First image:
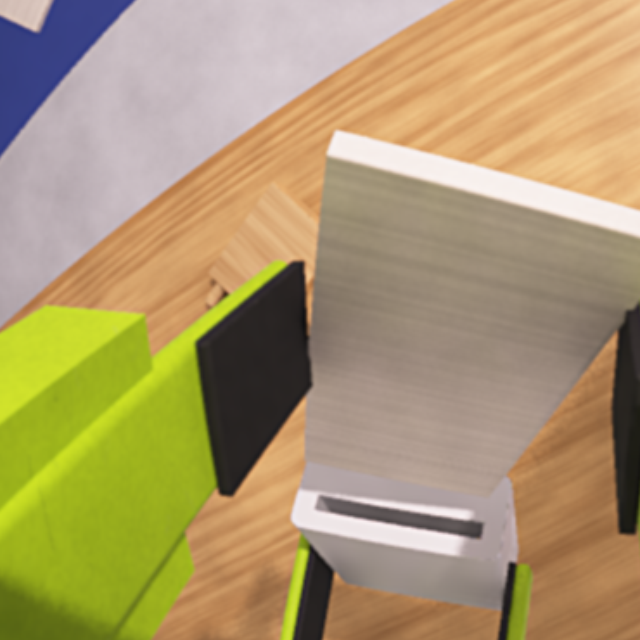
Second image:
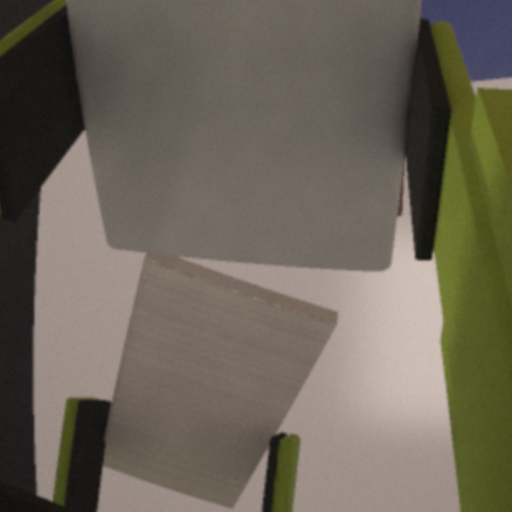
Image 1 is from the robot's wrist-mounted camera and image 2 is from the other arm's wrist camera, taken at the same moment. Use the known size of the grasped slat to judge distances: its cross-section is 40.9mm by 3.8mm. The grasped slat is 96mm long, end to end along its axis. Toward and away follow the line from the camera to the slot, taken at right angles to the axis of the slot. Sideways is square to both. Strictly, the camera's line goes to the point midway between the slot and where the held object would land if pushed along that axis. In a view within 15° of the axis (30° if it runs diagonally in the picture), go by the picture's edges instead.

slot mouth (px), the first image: (396, 516)
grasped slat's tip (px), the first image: (397, 472)
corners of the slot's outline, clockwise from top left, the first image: (317, 493), (484, 522), (481, 538), (313, 509)
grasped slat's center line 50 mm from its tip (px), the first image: (436, 371)
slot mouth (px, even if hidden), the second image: (248, 236)
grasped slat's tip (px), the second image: (242, 286)
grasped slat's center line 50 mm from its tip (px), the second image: (195, 409)
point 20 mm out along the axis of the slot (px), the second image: (252, 308)
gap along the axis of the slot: 18 mm
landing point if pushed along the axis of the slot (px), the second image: (238, 220)
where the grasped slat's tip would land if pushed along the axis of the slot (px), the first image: (410, 502)
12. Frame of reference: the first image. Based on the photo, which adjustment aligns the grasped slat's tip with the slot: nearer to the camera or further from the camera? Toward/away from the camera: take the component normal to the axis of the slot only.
nearer
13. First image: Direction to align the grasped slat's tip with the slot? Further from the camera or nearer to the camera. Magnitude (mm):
nearer, 2 mm
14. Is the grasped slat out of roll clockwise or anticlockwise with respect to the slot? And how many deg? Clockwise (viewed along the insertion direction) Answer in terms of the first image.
anticlockwise, 4°
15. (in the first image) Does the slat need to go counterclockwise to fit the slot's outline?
No
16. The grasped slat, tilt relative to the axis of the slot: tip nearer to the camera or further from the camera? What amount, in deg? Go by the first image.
further, 11°
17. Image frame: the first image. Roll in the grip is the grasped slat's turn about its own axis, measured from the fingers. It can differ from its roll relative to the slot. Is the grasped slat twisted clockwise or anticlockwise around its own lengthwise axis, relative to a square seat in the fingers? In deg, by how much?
0°
